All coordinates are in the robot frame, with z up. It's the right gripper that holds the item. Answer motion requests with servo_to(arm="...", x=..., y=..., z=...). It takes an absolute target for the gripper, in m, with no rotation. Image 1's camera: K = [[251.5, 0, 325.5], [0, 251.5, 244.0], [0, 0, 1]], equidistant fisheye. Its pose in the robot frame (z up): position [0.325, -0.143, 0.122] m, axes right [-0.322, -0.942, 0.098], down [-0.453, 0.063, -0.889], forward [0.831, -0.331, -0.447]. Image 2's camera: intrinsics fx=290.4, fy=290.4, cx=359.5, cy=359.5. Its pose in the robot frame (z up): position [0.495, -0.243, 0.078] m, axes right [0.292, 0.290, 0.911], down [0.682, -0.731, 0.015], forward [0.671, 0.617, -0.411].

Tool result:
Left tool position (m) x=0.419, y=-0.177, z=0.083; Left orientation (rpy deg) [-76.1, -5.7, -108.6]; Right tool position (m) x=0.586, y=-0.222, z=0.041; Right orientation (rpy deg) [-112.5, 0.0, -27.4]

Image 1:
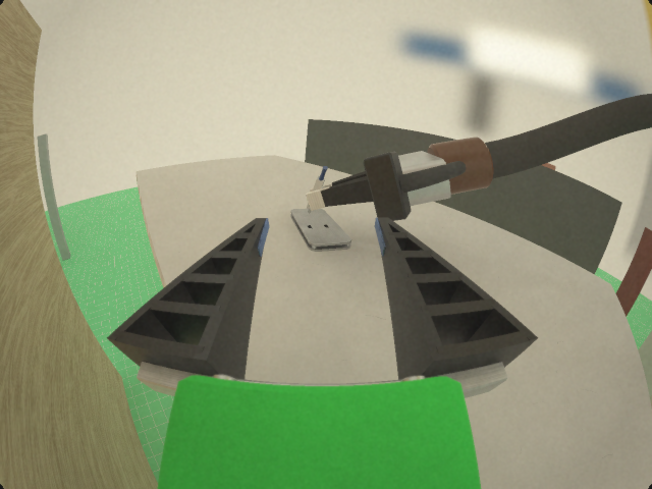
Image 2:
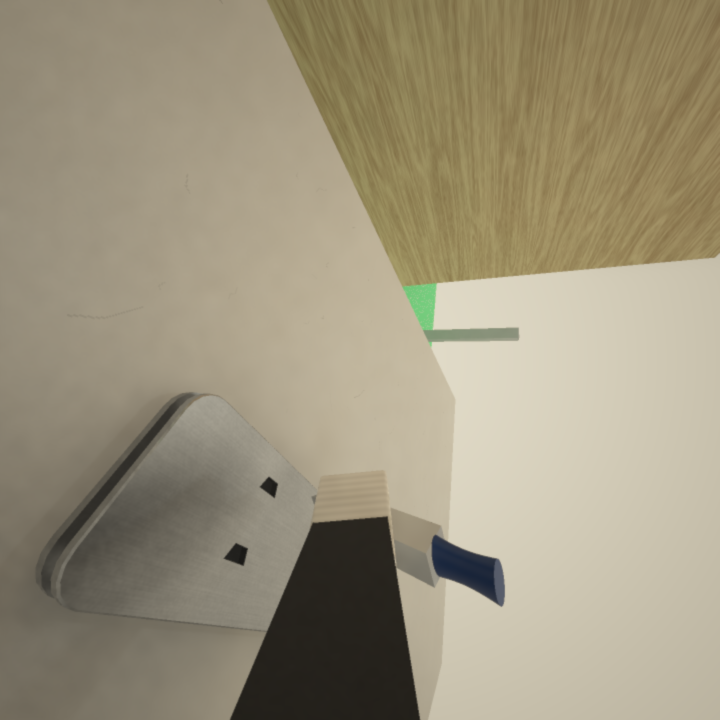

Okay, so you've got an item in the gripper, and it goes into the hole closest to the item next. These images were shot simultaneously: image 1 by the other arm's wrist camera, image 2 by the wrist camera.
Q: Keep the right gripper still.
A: servo_to(arm="right", x=0.586, y=-0.222, z=0.041)
